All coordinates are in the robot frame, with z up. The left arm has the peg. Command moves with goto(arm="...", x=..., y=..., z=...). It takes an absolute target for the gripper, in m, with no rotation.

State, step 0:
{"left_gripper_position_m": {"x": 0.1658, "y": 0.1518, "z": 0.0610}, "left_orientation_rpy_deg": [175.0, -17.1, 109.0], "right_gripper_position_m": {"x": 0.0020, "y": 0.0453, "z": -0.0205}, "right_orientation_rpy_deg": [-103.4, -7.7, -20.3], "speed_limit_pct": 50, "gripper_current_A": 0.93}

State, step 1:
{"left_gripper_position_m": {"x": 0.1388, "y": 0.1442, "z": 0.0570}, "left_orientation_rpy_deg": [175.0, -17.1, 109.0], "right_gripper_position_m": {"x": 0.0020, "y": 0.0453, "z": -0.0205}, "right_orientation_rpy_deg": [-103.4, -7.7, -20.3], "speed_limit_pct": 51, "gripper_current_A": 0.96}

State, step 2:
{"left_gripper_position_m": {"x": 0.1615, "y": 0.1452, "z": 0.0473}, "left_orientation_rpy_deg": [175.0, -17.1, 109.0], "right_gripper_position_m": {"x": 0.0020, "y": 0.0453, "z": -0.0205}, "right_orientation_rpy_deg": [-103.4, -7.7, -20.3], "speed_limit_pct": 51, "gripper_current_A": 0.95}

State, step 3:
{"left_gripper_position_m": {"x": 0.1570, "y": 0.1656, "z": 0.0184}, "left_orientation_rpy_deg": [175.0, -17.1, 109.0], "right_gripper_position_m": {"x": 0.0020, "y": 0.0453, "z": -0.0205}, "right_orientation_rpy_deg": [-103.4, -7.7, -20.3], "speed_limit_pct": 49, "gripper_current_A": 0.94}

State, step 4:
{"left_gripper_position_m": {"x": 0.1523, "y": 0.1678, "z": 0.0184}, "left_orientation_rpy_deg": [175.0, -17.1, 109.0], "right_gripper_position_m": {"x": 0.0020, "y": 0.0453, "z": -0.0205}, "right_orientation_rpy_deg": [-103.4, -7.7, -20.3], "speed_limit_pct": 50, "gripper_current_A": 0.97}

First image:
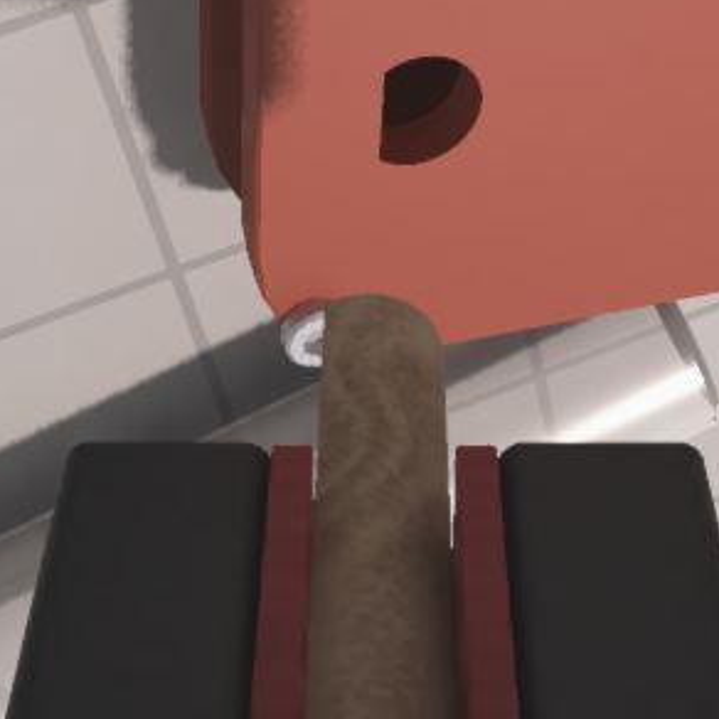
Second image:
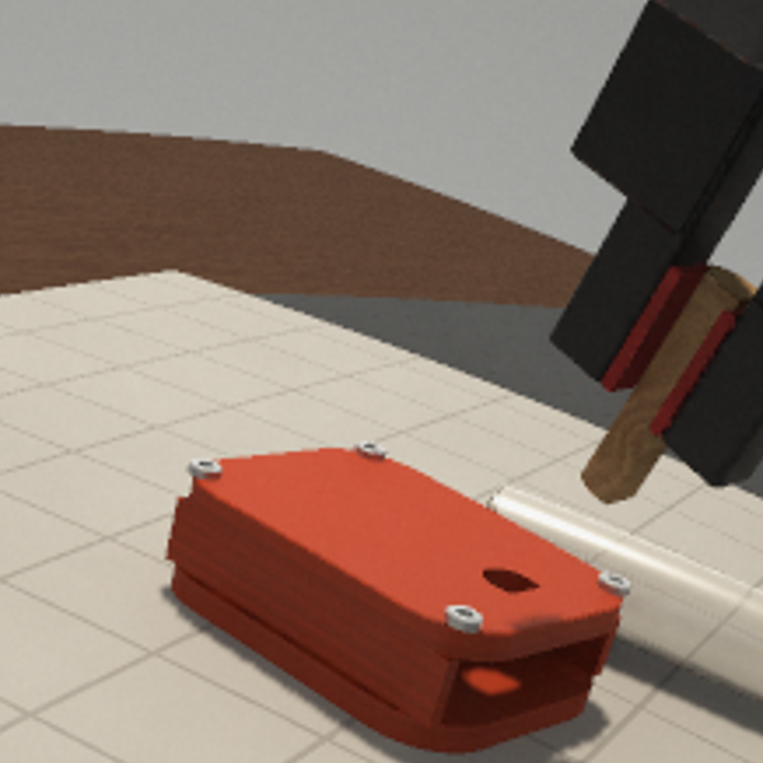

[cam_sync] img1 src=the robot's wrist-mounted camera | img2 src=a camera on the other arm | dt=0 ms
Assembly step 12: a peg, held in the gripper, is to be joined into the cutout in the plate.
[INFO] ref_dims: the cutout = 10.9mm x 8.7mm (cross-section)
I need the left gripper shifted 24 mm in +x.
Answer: goto(arm="left", x=0.1763, y=0.1678, z=0.0184)
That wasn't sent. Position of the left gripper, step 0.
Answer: {"x": 0.1658, "y": 0.1518, "z": 0.0610}
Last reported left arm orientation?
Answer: [175.0, -17.1, 109.0]
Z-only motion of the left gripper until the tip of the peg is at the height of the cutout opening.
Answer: goto(arm="left", x=0.1523, y=0.1678, z=-0.0042)
